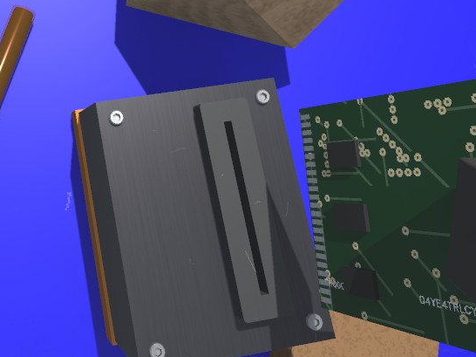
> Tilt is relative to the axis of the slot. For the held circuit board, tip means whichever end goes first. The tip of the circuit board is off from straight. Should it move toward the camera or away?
away
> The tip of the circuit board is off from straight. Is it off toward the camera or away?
toward
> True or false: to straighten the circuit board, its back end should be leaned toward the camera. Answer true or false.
true
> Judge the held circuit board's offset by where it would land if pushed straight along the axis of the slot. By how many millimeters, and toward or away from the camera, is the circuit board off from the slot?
6.9 mm away from the camera.
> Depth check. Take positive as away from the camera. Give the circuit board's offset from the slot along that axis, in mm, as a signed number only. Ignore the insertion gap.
+6.9
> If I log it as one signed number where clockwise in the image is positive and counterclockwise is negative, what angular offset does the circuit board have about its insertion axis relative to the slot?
8.2°
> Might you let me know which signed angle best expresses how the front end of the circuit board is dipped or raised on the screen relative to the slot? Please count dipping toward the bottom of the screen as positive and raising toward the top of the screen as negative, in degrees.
+1.8°
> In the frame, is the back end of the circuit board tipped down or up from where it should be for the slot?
up
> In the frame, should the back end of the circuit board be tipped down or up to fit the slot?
down
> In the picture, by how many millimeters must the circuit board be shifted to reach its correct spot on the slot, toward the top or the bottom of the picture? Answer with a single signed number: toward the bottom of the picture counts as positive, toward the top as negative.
+2.3 mm
